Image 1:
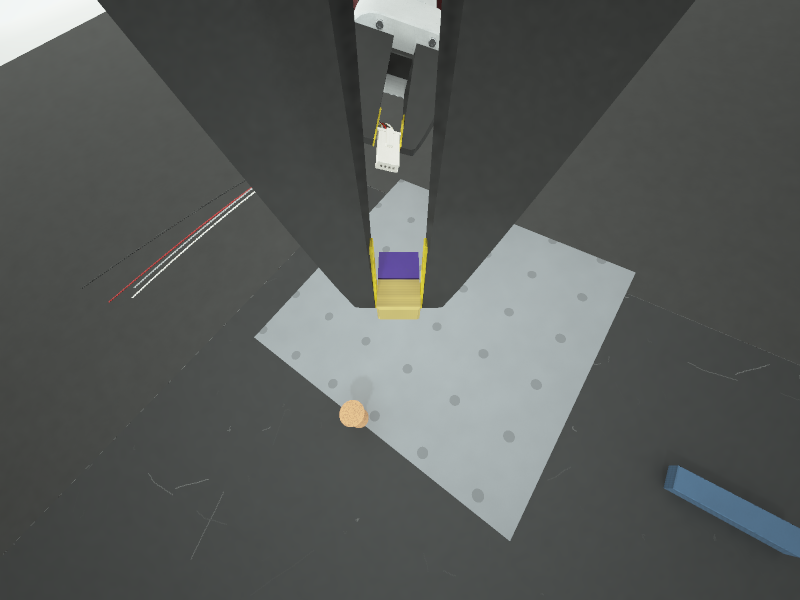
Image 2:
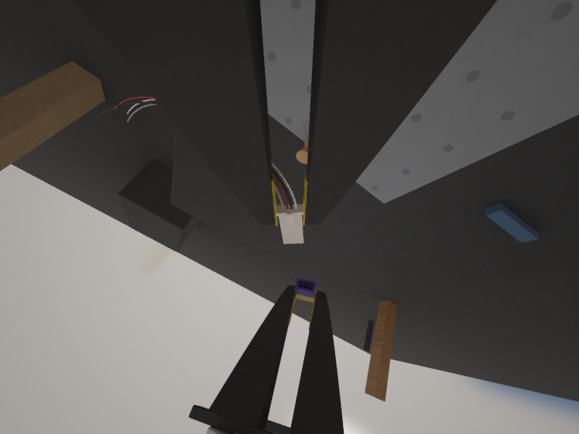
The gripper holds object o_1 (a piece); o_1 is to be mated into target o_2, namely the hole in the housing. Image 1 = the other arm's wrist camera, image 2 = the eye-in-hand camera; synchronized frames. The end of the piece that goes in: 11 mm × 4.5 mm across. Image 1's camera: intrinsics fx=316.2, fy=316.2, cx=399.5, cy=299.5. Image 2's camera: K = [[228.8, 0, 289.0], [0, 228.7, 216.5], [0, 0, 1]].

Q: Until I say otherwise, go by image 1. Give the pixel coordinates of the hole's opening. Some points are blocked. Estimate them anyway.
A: [398, 258]
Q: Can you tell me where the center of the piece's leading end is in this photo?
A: [387, 167]
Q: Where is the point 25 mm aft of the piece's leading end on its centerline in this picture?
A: [388, 137]
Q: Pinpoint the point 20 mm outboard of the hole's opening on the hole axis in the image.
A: [398, 221]
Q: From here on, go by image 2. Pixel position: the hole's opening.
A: [305, 284]
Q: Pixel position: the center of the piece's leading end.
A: [293, 240]
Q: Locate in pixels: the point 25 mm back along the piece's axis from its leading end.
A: [290, 211]
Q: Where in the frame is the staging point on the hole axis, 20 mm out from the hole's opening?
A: [304, 273]
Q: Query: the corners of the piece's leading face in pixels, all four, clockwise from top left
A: [283, 237], [303, 236], [303, 243], [283, 244]
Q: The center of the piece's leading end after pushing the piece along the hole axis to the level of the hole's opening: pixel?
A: [298, 281]
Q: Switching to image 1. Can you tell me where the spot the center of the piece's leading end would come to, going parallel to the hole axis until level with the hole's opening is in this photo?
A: [384, 261]
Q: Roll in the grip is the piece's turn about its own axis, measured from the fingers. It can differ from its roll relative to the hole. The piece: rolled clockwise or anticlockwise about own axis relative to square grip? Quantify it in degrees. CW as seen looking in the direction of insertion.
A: 0°
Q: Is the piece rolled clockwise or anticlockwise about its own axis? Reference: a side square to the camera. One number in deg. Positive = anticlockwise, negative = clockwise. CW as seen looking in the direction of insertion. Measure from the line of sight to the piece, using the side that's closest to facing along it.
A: +11
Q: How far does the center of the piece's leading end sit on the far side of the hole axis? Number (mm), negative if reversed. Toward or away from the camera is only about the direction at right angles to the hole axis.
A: +1.7
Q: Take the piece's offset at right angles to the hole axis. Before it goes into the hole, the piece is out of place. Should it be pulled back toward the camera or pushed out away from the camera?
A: Pulled back
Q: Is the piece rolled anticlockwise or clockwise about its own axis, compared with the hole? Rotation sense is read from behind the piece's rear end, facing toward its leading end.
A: Anticlockwise
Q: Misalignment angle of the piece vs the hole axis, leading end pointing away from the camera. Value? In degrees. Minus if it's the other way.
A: 0
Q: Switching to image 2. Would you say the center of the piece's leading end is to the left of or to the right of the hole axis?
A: Left
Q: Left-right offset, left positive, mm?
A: 4.9 mm
